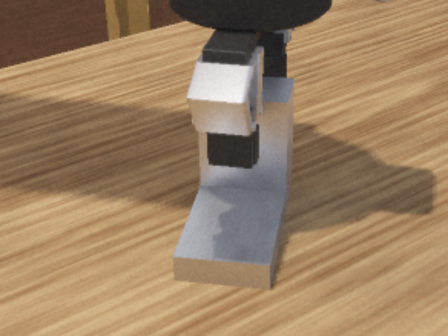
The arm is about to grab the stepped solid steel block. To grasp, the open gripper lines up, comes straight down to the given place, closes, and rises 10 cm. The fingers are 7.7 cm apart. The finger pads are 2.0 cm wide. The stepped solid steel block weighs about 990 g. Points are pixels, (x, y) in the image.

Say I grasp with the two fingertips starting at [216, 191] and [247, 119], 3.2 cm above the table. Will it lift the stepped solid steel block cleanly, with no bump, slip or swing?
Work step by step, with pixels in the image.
Way in: clear.
The fingers overlap it by 3.4 cm from their tips.
Width at the pads: 2.9 cm
Once gripped, the pads press on it head-on.
Weight: about 990 g
Center of mass: [242, 171], 1.5 cm horizontally from the middle of where it's gripped
The pads can hold that.
Answer: Yes
